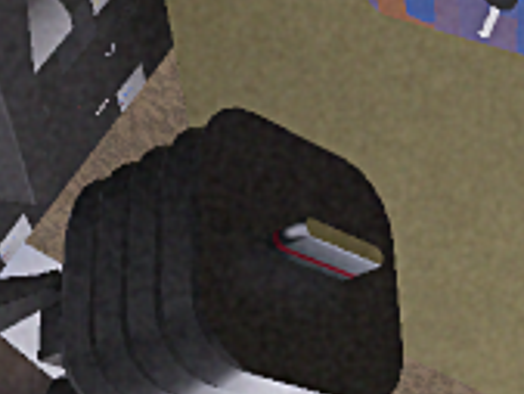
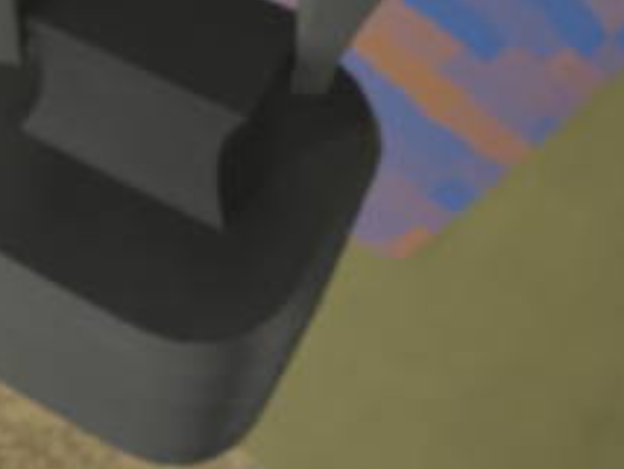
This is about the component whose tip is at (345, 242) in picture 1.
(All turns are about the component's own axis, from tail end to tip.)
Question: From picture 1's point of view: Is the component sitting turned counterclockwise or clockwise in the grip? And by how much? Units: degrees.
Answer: Counterclockwise, 24°
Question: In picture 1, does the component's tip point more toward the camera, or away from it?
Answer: Toward
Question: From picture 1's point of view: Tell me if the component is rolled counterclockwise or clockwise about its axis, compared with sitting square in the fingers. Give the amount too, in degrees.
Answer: Counterclockwise, 24°
